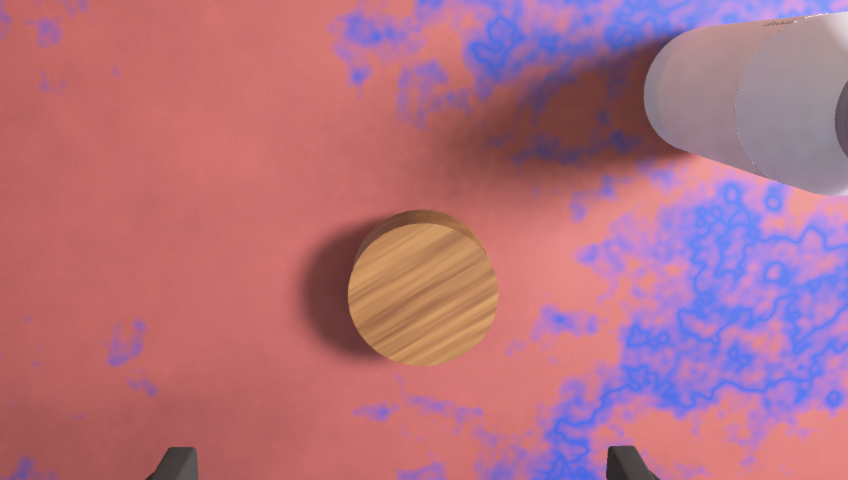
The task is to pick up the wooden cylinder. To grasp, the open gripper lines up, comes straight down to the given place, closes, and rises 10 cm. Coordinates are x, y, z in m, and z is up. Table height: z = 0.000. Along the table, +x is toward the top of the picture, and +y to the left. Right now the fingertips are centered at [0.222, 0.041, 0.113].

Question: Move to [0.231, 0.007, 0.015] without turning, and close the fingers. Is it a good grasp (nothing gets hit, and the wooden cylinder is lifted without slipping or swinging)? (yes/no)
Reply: no

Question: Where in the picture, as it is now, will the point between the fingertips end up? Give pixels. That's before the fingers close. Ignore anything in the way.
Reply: [498, 289]

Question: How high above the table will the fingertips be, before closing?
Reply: 0.015 m
